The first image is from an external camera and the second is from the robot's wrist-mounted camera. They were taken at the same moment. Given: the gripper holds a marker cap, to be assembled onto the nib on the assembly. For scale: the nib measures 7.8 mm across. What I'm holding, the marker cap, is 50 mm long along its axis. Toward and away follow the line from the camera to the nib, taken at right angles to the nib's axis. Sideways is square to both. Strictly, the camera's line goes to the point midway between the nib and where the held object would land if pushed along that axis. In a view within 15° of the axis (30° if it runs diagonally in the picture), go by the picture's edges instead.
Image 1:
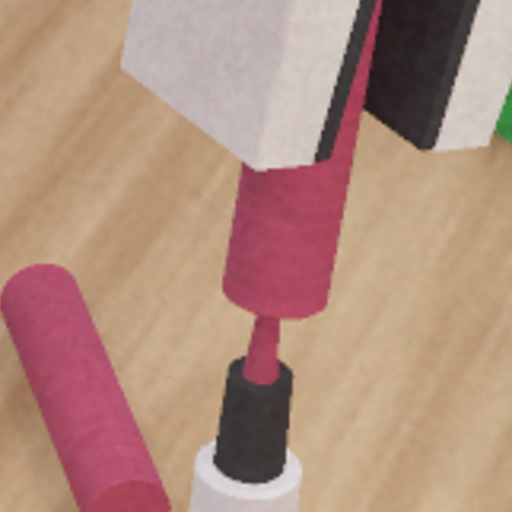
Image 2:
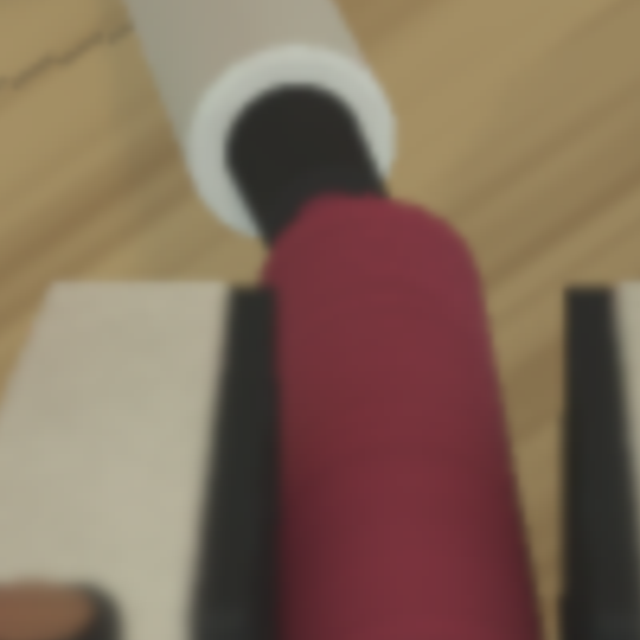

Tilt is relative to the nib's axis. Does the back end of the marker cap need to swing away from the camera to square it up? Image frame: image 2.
No
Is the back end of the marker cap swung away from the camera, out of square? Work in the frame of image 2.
Yes
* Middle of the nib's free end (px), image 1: (268, 312)
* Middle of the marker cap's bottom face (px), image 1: (274, 296)
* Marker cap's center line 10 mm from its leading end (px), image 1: (289, 210)
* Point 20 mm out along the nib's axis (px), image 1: (288, 151)
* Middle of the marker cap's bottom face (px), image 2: (368, 295)
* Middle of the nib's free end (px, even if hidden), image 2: (358, 288)
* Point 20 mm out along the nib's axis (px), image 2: (439, 461)
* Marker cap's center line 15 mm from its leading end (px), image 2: (387, 450)
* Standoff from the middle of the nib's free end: 2 mm
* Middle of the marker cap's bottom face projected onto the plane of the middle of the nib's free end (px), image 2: (359, 275)
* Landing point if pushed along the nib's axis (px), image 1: (271, 316)
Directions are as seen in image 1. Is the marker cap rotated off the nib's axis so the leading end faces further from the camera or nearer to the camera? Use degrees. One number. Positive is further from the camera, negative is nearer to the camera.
-8.4
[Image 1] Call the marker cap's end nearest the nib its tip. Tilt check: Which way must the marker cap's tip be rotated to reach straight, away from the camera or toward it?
The tip must be rotated 8.4° away from the camera.
